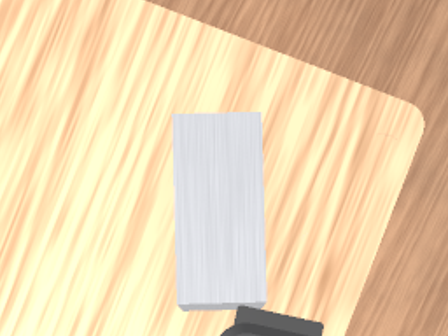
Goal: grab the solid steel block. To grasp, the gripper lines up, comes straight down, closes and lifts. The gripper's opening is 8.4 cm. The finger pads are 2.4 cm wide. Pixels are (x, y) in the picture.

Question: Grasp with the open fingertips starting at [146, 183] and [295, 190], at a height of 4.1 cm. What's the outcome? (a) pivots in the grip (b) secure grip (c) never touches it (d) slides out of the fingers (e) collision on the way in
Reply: a
